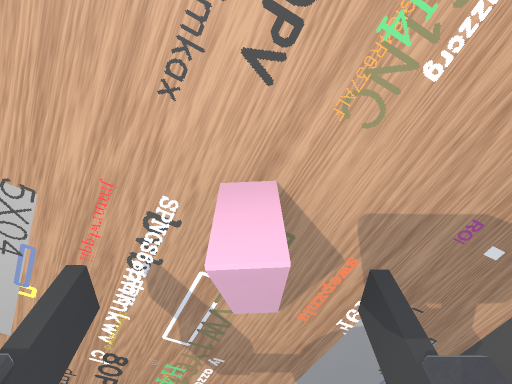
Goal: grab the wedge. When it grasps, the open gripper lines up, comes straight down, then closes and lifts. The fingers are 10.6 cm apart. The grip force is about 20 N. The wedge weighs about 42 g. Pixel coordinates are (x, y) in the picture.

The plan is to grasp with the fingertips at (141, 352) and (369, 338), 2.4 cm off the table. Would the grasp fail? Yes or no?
Yes
